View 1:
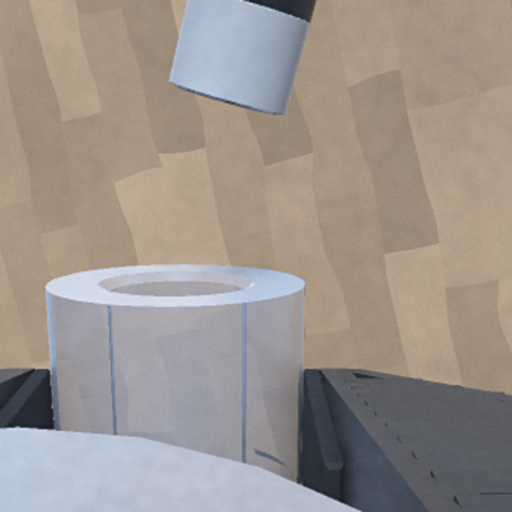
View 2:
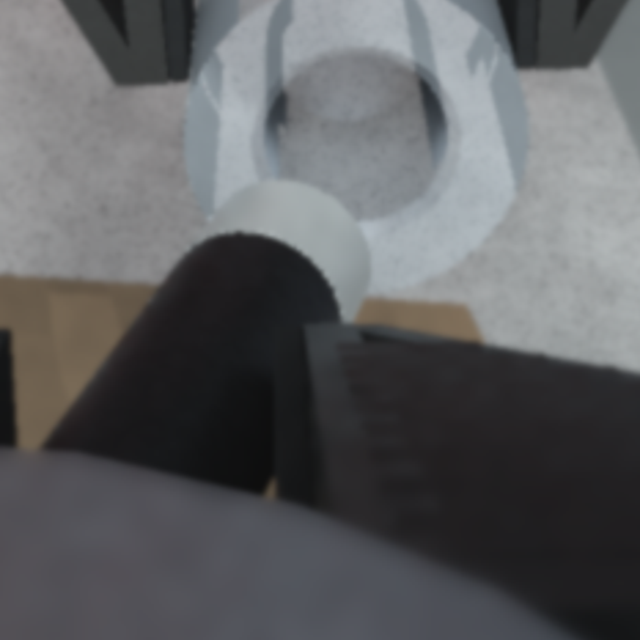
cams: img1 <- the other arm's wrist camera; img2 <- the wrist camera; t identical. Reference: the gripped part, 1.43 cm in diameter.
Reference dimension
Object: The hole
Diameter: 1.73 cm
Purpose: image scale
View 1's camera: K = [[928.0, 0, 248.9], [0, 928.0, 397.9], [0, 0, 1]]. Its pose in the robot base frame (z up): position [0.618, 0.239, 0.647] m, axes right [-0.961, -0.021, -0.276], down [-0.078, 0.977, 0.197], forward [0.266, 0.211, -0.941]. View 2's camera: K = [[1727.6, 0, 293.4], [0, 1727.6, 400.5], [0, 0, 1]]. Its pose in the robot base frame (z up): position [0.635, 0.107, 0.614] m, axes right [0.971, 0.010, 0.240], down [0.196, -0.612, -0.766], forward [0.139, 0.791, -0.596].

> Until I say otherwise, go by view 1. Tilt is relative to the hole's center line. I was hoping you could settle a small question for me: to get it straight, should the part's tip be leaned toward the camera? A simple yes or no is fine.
Yes
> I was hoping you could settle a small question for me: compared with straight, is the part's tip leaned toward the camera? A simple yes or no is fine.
No
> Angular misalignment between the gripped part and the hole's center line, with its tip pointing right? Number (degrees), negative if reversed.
-15
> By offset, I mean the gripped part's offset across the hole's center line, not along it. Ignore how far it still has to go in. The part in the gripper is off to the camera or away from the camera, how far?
To the camera, 0.6 mm.
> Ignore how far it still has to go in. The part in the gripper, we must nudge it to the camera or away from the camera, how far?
Away from the camera, 0.6 mm.
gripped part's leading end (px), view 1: (227, 100)
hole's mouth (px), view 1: (176, 282)
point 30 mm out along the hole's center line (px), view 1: (171, 25)
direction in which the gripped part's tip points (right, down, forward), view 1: [-0.26, 0.91, 0.34]
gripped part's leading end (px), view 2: (288, 258)
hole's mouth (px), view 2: (356, 145)
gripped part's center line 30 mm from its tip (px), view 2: (175, 440)
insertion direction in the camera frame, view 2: [-0.01, -0.55, 0.83]
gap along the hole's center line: 21.8 mm
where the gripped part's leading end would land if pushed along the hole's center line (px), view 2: (287, 145)
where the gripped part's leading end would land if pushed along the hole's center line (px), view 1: (228, 283)
